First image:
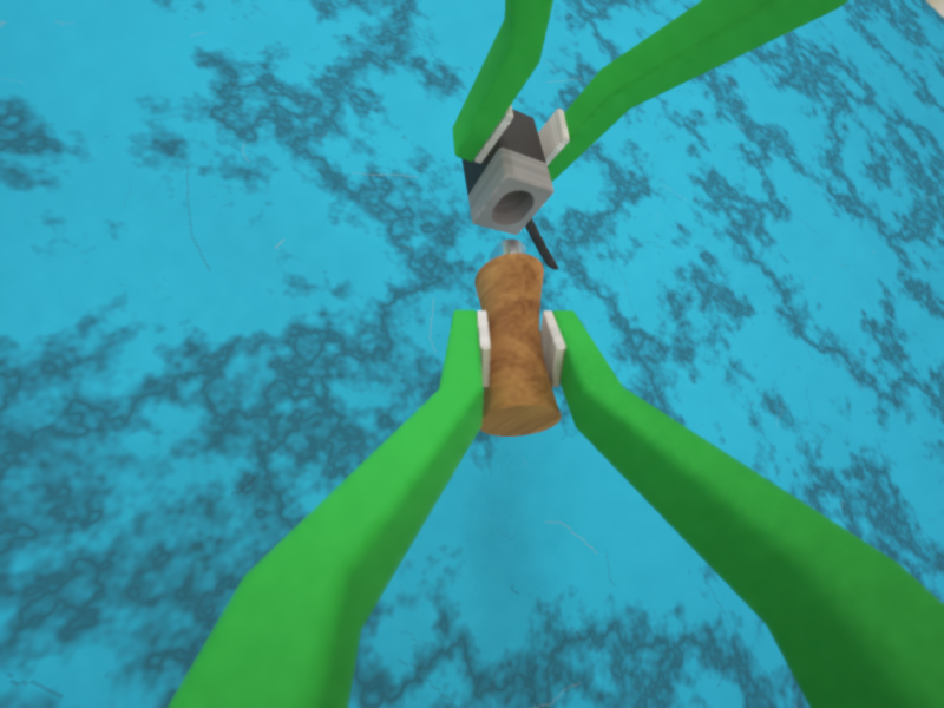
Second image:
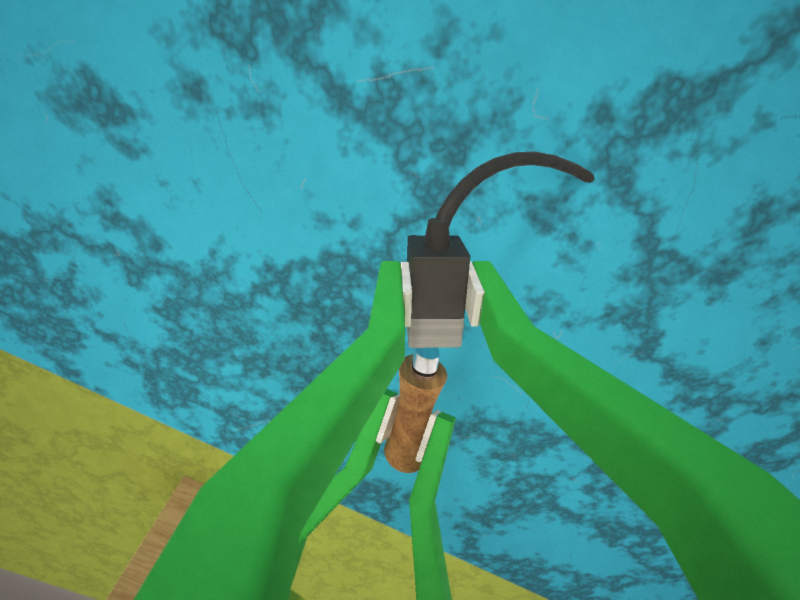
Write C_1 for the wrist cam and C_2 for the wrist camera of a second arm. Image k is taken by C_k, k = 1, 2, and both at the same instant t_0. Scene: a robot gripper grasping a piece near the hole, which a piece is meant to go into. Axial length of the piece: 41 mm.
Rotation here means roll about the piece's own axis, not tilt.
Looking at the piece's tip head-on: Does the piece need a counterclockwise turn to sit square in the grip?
No

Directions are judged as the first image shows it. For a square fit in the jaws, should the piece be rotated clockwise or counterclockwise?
Counterclockwise

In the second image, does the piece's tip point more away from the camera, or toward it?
Toward

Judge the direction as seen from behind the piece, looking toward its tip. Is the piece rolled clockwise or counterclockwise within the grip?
Clockwise

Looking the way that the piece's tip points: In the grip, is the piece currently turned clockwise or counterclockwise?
Clockwise

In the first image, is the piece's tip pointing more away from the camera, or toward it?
Away
